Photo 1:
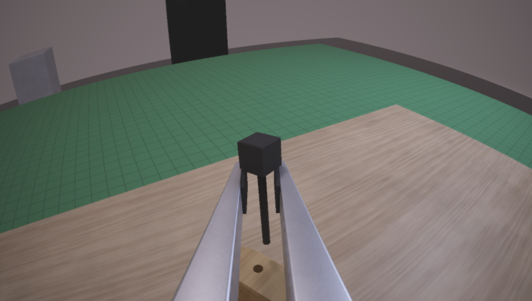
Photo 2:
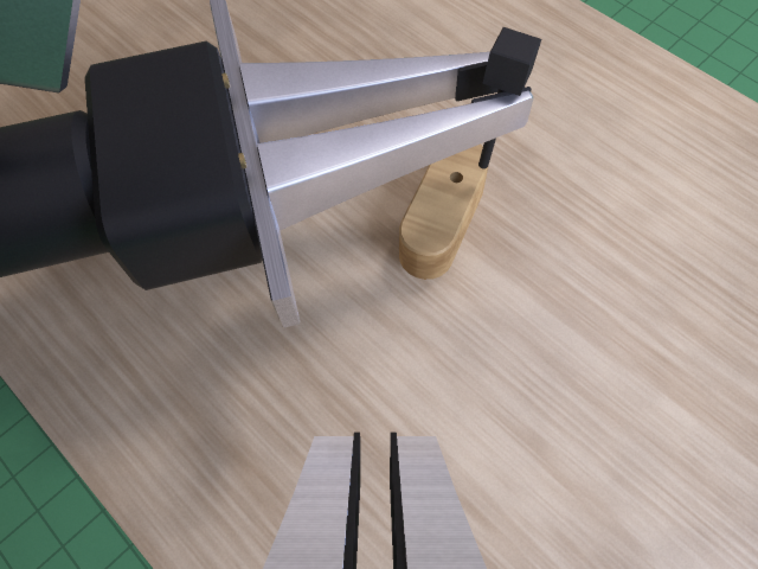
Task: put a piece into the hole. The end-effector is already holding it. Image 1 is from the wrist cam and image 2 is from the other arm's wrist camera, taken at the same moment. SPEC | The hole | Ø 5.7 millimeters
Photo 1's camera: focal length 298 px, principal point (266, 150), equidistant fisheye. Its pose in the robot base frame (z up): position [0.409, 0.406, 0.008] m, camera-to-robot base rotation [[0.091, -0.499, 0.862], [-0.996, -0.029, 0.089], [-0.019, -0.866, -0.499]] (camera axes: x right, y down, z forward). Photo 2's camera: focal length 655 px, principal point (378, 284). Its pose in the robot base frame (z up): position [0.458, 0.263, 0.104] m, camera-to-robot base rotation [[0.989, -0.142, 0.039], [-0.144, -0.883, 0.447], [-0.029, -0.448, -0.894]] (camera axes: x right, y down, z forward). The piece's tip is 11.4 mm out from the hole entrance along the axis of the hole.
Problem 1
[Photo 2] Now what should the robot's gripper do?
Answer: Swing the piece's rear end 3° to the left and 4° nearer to the camera, pivoting on its tip. Move the piece 1.01 cm to the left and 0.07 cm further from the camera. Then slide it straight in.
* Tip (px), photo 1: (266, 242)
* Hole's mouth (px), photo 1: (258, 268)
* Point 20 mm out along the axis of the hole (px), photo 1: (256, 244)
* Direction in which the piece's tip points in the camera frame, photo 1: [0.06, 0.90, 0.43]
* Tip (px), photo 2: (483, 165)
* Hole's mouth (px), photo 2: (456, 177)
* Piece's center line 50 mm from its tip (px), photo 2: (509, 68)
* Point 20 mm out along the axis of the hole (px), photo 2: (460, 147)
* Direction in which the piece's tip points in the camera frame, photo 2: [-0.04, 0.50, 0.87]
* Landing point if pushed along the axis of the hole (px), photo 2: (480, 182)
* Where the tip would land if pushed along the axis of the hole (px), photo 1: (266, 256)
